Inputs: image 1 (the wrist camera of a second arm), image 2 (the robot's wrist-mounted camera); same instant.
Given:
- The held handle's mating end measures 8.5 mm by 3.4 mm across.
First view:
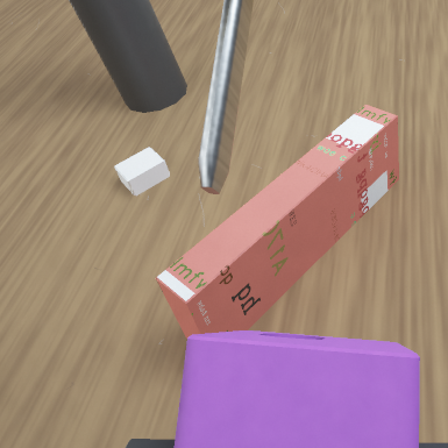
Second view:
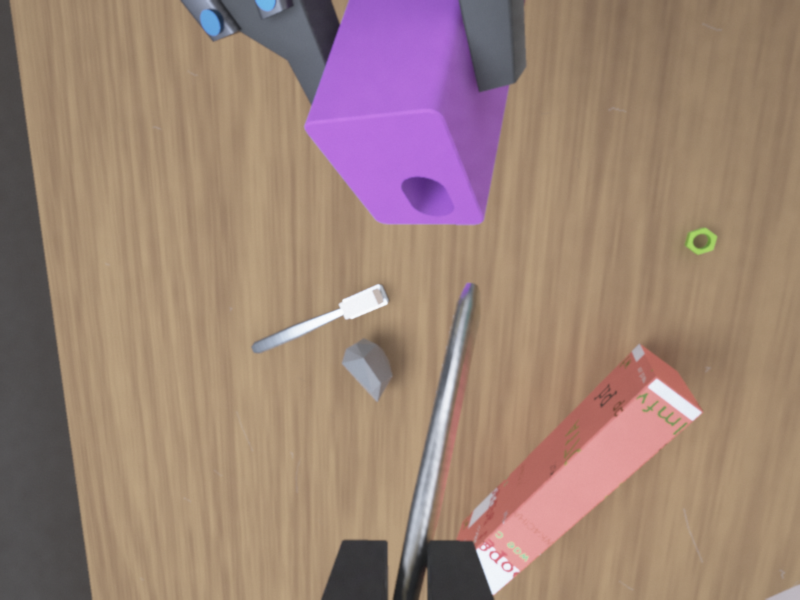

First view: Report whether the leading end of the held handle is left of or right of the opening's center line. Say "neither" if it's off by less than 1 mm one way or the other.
left
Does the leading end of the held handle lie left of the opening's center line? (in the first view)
yes
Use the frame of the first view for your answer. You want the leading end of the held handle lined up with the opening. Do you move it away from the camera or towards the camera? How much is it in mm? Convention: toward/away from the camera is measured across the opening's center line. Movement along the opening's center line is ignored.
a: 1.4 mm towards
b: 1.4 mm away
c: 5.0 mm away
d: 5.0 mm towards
b
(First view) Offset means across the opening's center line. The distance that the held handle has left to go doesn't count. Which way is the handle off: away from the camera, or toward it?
toward
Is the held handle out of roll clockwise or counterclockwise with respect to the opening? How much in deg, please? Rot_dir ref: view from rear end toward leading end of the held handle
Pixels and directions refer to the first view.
clockwise, 4.4°
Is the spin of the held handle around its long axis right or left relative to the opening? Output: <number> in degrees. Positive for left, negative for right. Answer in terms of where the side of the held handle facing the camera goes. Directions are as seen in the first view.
4.4
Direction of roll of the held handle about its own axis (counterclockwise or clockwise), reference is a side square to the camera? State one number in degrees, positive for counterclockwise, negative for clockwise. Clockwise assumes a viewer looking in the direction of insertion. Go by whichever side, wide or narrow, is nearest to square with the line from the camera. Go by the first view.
-21.5
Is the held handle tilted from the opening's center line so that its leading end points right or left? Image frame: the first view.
left
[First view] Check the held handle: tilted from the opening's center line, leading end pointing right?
no
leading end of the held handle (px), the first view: x=210, y=190
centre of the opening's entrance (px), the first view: x=293, y=336
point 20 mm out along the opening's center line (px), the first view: x=301, y=211
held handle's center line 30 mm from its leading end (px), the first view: x=235, y=28
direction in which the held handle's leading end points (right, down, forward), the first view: [-0.10, 0.96, -0.27]
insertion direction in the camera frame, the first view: [-0.07, 0.96, -0.27]
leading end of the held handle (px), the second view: x=473, y=288
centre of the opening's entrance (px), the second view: x=428, y=197
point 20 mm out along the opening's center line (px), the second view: x=407, y=284
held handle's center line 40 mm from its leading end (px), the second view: x=420, y=534
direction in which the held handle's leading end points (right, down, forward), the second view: [0.25, -0.93, 0.29]
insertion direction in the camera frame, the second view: [0.22, -0.93, 0.31]
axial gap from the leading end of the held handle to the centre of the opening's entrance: 21.8 mm
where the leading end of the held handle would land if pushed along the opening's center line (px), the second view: x=493, y=183
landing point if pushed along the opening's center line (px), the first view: x=193, y=329
